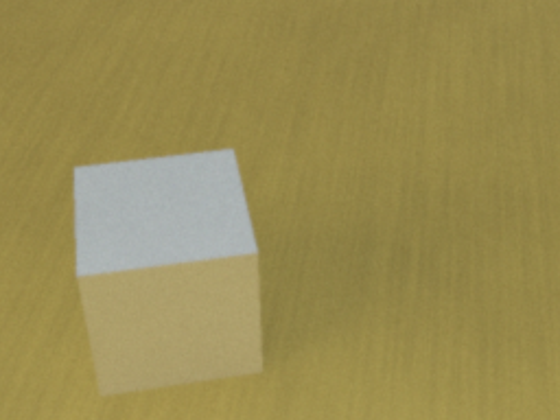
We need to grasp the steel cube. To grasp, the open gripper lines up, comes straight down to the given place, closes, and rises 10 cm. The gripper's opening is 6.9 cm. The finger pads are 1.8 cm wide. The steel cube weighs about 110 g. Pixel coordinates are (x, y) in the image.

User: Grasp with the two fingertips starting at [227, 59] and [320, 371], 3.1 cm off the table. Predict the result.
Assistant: The fingers miss it, and close on air.
